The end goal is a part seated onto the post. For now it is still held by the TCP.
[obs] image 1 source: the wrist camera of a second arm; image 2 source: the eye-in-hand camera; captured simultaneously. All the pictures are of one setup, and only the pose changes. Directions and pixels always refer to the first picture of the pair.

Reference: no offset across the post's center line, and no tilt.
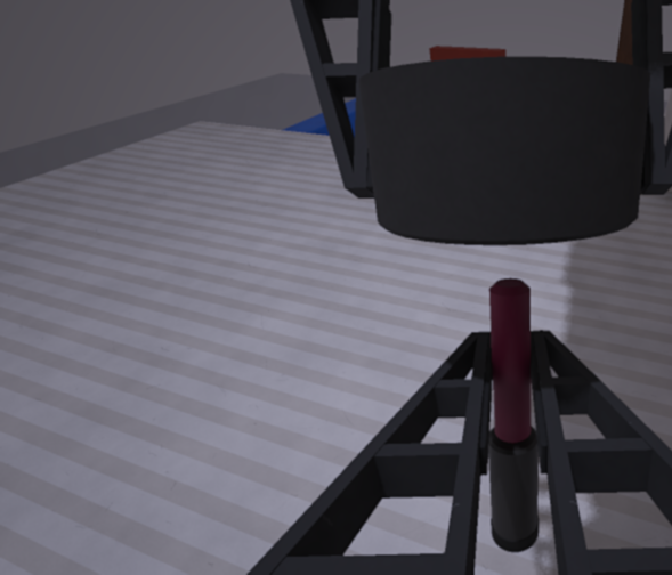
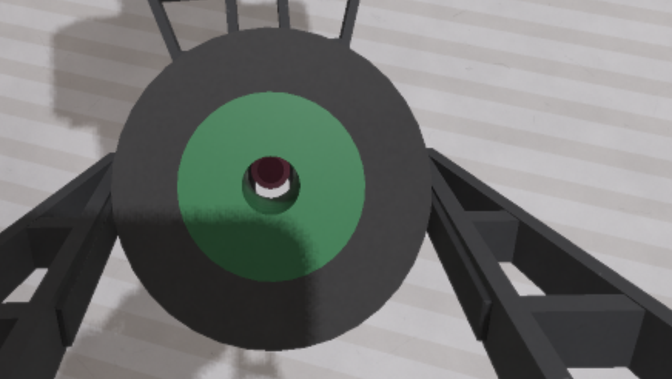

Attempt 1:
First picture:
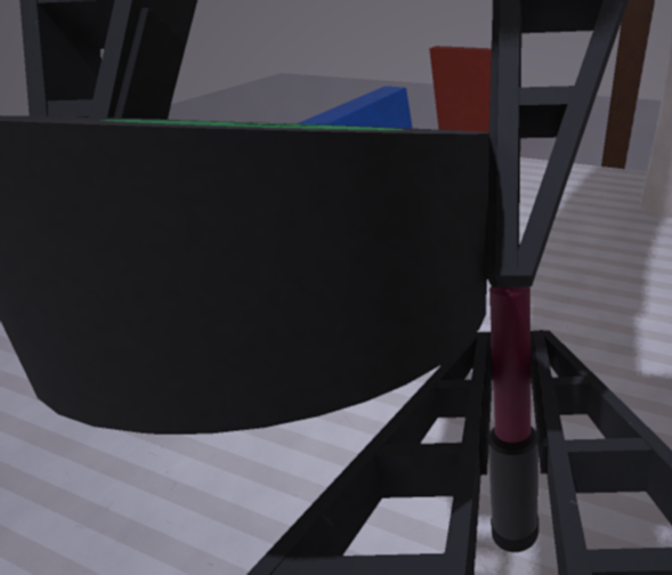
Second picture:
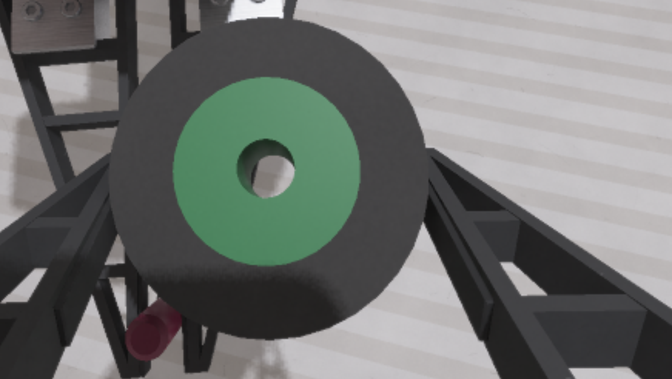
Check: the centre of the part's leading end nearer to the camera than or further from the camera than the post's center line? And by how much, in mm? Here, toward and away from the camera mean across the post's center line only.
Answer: Nearer, 18.6 mm
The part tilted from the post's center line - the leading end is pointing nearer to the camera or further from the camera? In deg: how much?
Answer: Further, 3 deg
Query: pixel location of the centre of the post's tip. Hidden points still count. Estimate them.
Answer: (509,282)

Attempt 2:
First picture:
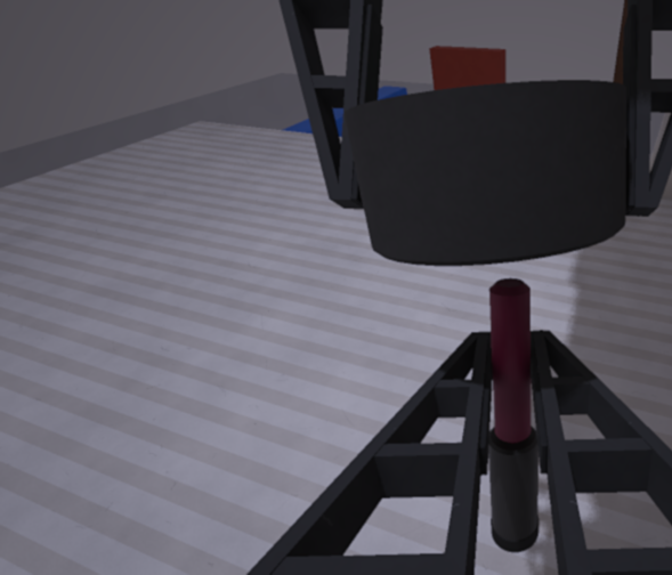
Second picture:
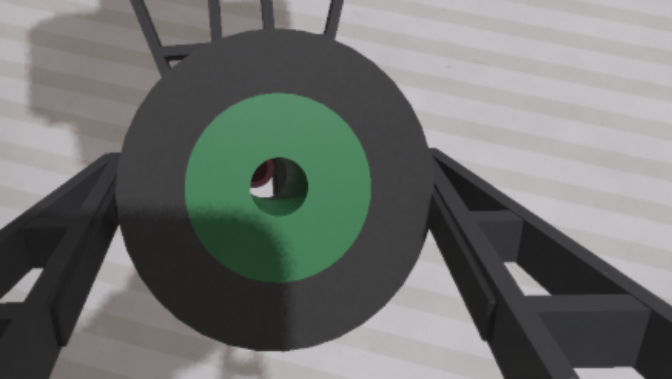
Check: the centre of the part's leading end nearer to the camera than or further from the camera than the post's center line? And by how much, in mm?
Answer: Further, 0.6 mm
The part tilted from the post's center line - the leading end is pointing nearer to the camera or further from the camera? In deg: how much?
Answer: Nearer, 1 deg
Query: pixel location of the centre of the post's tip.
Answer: (509,282)

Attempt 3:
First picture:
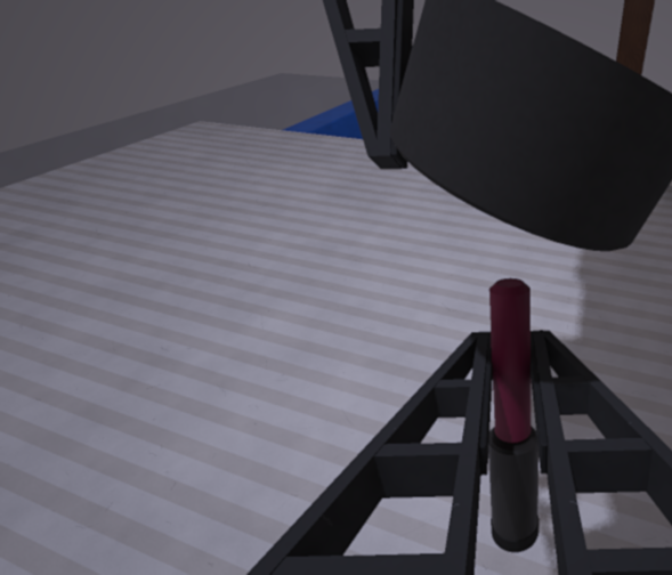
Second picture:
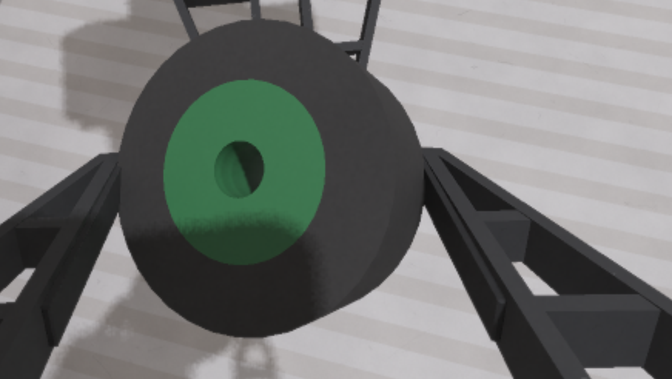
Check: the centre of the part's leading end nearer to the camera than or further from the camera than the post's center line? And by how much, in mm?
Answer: Further, 0.5 mm
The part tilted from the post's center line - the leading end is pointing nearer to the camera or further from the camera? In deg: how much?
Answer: Further, 10 deg
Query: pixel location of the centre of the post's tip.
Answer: (509,282)
